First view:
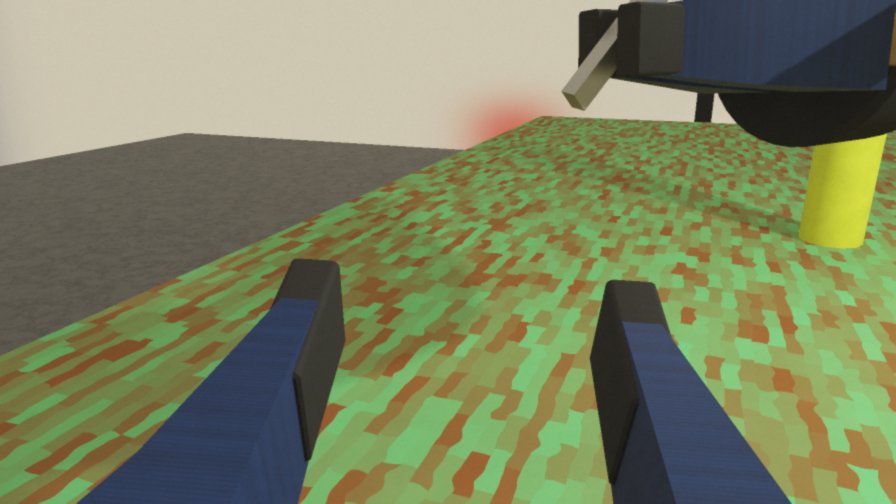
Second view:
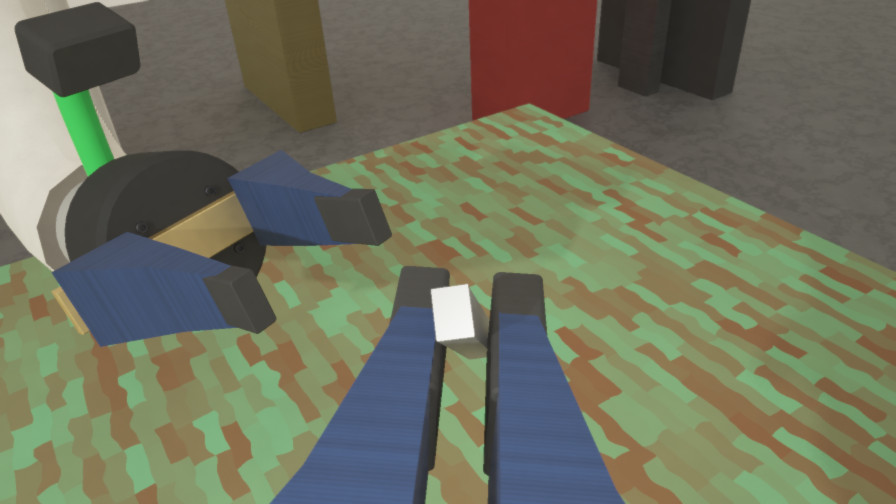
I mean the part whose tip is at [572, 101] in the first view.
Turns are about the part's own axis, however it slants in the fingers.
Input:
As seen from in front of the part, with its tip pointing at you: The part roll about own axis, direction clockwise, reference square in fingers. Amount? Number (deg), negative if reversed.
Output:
11
